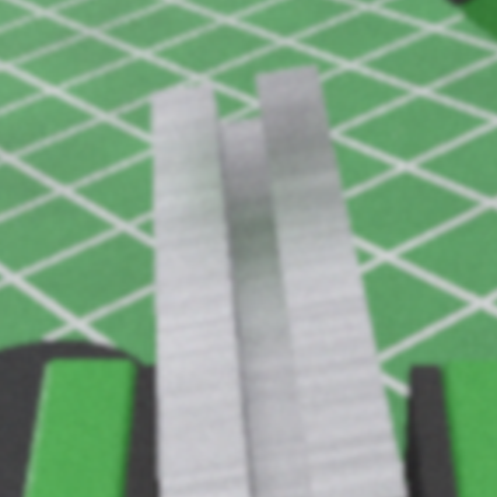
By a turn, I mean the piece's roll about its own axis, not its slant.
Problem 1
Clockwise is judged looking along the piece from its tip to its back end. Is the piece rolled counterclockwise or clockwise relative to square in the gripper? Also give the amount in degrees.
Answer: Clockwise, 9 degrees
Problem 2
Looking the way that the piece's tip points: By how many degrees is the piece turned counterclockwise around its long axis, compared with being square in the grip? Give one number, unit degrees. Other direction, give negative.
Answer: 9
